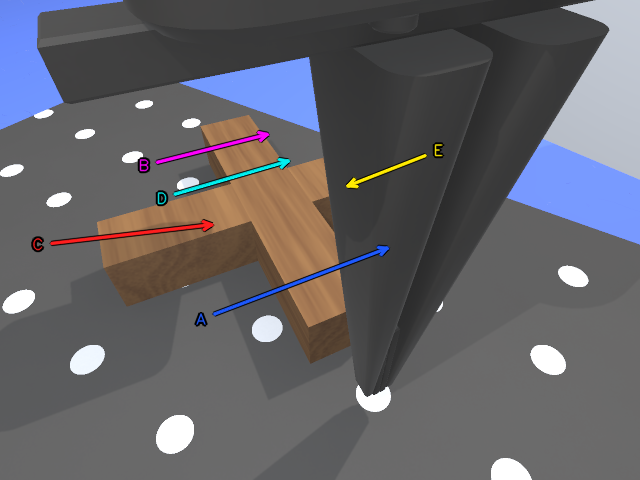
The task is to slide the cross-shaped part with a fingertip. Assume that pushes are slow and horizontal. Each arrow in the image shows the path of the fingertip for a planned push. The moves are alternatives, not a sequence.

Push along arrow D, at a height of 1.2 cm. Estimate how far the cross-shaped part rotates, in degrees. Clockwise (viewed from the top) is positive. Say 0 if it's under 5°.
31

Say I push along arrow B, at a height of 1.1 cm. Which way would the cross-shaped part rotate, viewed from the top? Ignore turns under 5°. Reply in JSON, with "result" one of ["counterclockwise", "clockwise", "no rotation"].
{"result": "clockwise"}
